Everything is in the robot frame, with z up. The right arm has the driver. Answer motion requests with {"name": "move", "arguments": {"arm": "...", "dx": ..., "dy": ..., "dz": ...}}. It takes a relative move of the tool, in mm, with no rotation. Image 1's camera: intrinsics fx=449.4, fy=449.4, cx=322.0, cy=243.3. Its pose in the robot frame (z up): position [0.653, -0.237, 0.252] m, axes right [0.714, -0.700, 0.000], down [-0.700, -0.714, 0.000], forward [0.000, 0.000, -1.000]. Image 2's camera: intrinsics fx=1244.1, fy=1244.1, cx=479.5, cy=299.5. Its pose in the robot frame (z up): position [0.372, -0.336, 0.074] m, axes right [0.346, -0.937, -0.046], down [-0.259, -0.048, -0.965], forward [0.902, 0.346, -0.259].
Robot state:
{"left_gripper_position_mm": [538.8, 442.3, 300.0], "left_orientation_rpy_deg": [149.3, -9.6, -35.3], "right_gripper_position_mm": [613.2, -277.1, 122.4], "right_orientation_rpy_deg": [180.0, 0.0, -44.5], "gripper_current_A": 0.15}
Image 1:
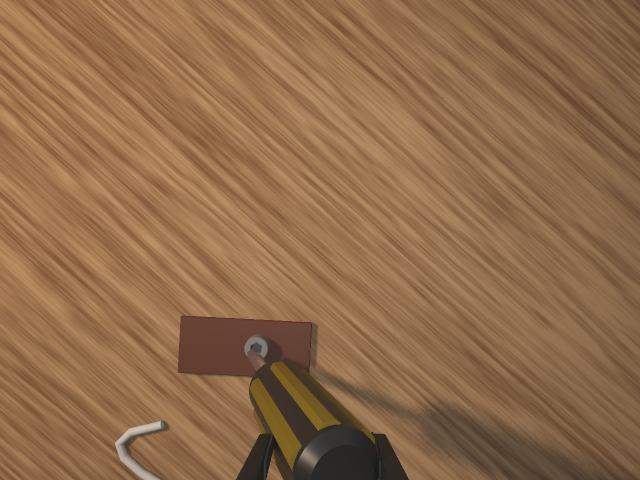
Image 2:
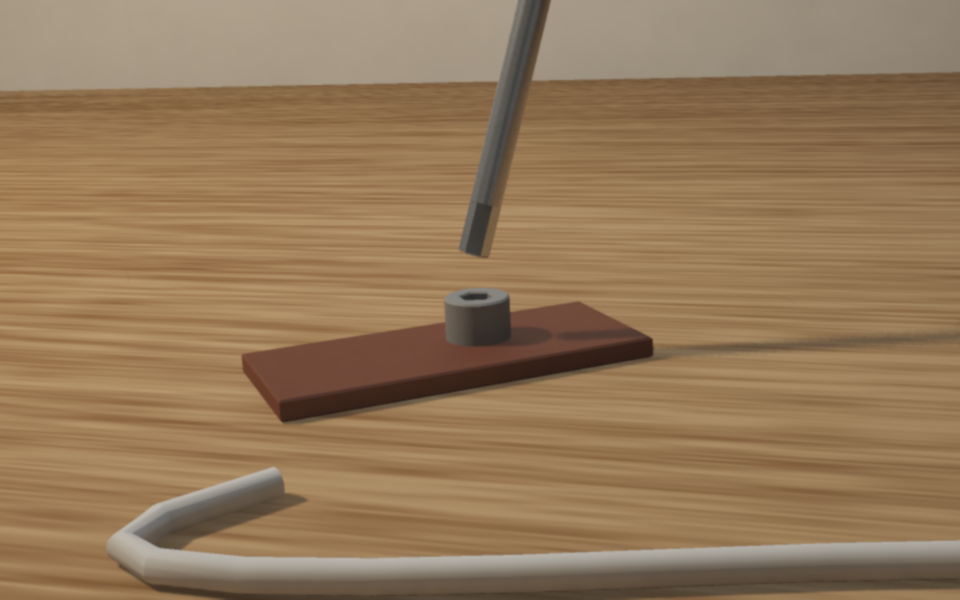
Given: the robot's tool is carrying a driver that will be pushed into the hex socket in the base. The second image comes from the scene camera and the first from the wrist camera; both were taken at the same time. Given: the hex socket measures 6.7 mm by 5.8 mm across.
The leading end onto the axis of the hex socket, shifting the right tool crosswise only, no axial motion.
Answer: {"name": "move", "arguments": {"arm": "right", "dx": 0.8, "dy": 0.0, "dz": 0.0}}
